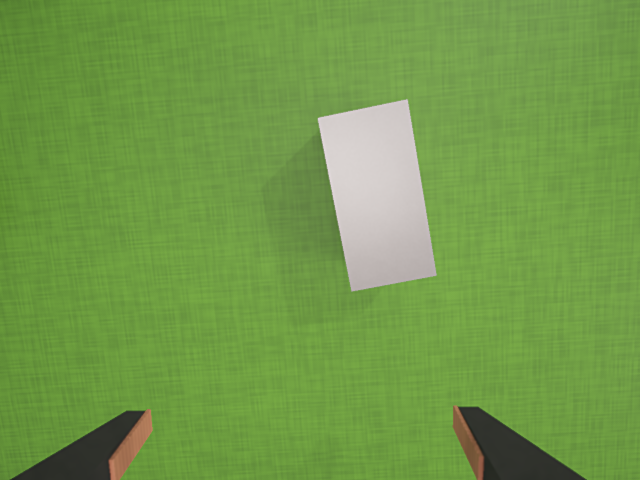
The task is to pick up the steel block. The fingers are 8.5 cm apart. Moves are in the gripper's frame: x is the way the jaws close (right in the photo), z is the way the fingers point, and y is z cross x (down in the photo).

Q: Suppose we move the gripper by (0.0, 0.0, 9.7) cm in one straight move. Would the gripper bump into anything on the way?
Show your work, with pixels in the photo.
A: Path of the gripper's tip: (301, 418) to (313, 311)
Height above the table: 7.0 cm to -2.7 cm
After 7.0 cm, a finger hits the table at (411, 336).
Answer: Yes

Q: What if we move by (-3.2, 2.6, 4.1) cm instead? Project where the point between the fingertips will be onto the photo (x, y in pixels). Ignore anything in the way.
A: (227, 425)

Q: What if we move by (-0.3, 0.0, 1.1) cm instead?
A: (292, 398)

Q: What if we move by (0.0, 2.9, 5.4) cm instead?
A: (311, 414)
